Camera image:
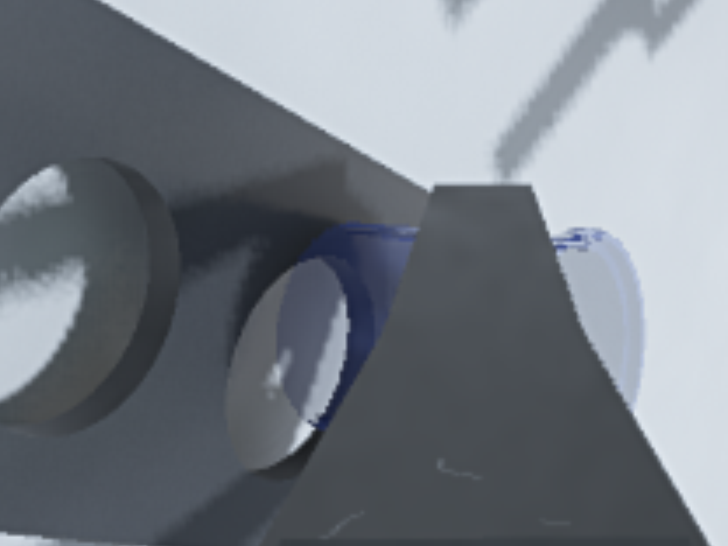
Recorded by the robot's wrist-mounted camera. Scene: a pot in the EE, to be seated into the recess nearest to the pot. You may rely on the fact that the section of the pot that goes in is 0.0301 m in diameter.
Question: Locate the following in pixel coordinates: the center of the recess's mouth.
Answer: (305, 369)
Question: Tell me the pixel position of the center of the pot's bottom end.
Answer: (346, 327)
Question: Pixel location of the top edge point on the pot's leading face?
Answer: (369, 226)
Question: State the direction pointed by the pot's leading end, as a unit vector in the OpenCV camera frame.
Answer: [-0.84, -0.11, 0.53]
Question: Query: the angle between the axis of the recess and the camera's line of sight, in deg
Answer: 54
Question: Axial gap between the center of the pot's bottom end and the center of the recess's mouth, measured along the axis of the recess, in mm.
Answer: 3.7 mm
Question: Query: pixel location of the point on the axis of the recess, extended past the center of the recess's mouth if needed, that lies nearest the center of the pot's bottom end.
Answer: (325, 376)
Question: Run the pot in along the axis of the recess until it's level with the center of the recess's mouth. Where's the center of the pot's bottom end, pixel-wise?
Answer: (326, 321)
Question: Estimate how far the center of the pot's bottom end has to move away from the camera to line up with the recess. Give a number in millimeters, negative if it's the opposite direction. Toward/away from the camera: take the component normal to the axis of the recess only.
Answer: -1.2
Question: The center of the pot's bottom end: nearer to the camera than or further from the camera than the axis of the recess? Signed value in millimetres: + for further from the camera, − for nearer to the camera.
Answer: 1.2
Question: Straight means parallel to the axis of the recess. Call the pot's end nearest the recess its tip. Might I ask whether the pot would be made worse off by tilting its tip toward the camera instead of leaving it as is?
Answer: No
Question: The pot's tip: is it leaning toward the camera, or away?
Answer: away
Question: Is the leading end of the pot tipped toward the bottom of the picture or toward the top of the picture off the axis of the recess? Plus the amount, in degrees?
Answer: 6 degrees down
